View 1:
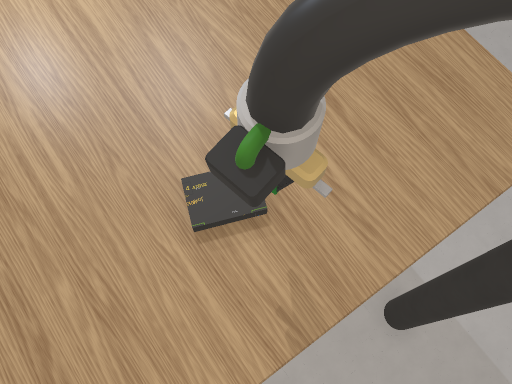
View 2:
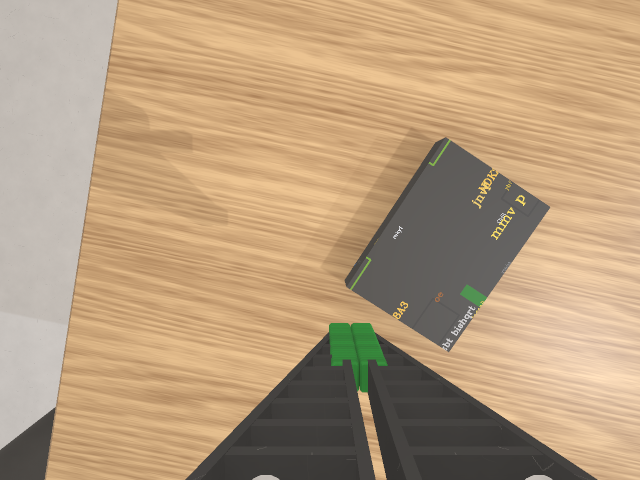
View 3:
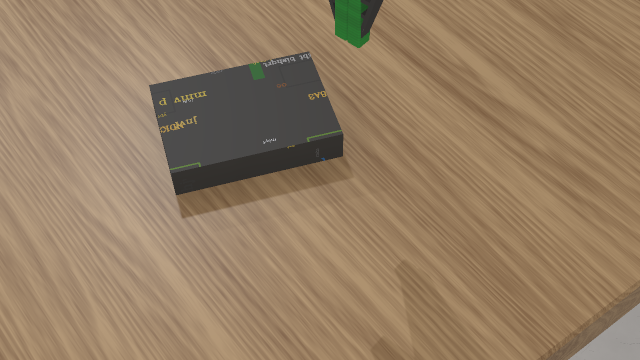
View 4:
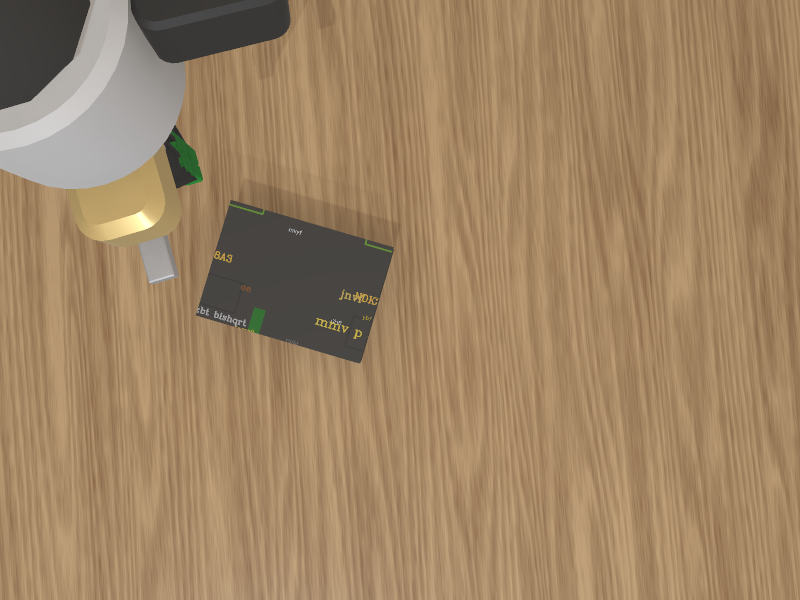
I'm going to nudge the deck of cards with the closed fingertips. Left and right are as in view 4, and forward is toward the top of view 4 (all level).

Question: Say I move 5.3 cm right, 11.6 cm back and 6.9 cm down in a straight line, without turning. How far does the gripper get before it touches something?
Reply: All the way
